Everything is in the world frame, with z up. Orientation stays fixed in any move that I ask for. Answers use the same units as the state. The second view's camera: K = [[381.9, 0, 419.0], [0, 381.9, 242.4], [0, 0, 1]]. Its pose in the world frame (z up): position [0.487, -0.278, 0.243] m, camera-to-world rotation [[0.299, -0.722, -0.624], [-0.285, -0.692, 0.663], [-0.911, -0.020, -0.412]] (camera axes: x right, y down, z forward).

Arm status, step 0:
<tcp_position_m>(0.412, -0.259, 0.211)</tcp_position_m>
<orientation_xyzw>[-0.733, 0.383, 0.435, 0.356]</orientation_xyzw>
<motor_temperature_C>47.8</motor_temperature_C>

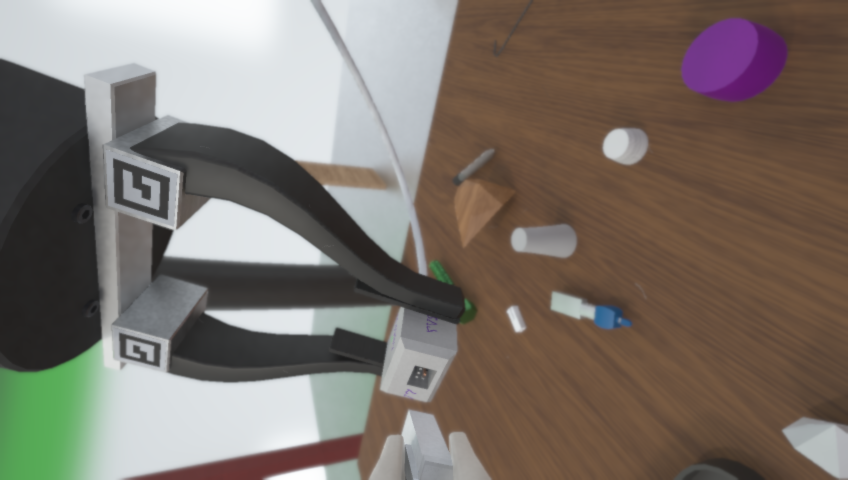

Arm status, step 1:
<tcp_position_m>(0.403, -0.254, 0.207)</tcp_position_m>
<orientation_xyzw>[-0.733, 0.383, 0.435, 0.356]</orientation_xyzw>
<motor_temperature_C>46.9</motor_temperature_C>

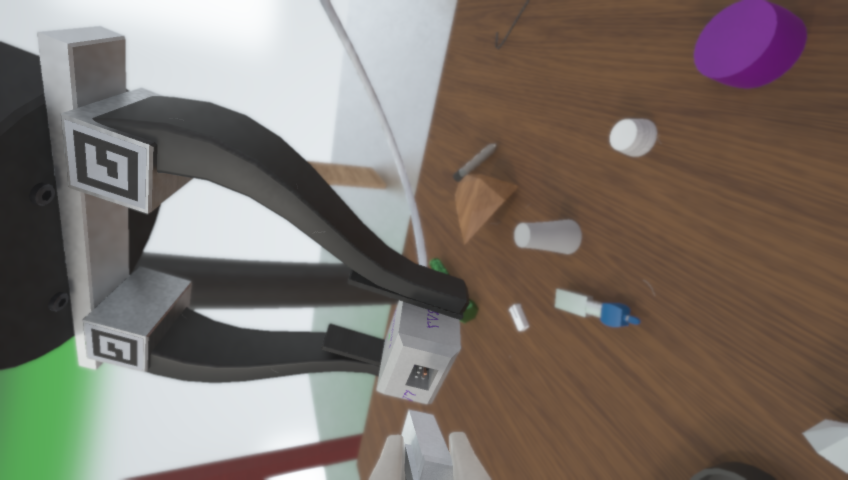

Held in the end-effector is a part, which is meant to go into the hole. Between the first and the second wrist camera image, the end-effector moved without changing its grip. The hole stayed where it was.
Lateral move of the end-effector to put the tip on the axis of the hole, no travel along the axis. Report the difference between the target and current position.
(0.002, 0.000, 0.000)

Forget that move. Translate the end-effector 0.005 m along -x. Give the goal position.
(0.398, -0.254, 0.207)
